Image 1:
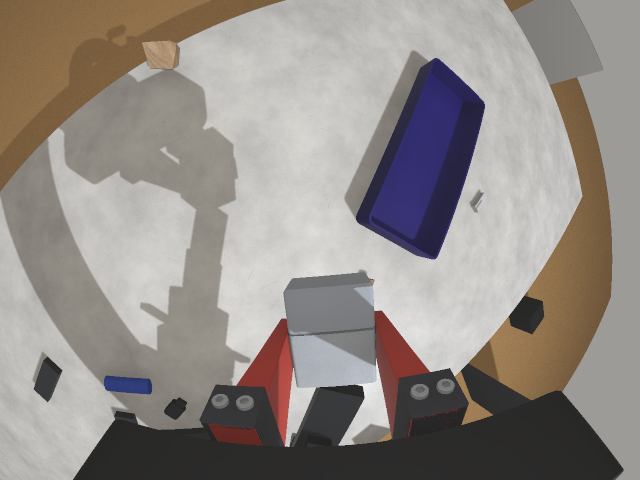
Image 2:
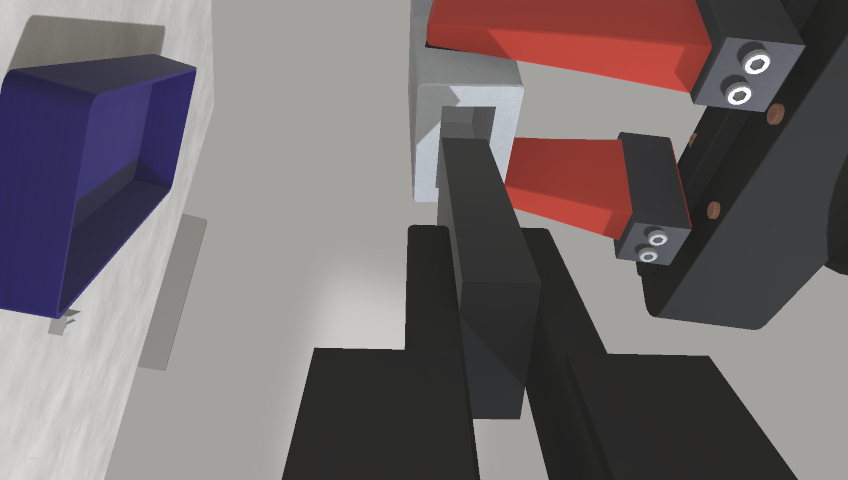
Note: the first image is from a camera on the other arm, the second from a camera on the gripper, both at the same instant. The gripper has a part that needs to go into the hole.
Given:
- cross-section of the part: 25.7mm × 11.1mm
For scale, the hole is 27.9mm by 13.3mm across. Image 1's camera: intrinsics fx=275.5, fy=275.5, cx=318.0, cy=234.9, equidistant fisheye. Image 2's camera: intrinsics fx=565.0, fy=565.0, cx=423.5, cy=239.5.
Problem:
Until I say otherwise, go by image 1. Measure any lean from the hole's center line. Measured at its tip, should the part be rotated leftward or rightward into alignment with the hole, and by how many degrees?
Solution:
Leftward, 22.6°
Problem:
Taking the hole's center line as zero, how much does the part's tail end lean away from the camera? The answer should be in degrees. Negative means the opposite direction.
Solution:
3.1
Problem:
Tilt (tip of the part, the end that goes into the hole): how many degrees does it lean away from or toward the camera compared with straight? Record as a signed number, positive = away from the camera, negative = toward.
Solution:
-3.1°
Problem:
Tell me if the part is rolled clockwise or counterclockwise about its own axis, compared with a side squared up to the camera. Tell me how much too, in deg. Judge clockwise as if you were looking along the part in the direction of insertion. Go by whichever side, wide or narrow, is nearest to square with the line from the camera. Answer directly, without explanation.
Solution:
16.4° clockwise
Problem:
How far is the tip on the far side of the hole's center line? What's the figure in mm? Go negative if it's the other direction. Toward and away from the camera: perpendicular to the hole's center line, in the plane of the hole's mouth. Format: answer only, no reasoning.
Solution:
1.4
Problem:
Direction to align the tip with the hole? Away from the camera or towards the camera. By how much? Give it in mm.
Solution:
1.4 mm towards
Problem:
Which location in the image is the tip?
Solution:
(342, 387)
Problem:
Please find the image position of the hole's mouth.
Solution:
(336, 373)
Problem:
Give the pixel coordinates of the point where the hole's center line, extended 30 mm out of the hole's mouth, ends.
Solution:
(339, 413)
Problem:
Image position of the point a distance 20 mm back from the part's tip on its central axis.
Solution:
(331, 411)
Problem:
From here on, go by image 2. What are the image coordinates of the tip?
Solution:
(460, 187)
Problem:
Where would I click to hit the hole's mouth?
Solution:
(463, 150)
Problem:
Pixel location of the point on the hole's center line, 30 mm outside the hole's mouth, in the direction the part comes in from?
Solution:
(475, 237)
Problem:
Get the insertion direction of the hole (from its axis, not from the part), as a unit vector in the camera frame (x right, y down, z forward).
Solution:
[-0.04, -0.77, 0.64]
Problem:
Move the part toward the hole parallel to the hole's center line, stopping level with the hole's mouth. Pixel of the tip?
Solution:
(457, 157)
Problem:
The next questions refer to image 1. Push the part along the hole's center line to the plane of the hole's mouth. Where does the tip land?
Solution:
(341, 371)
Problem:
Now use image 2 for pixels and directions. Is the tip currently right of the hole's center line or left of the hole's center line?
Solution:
left
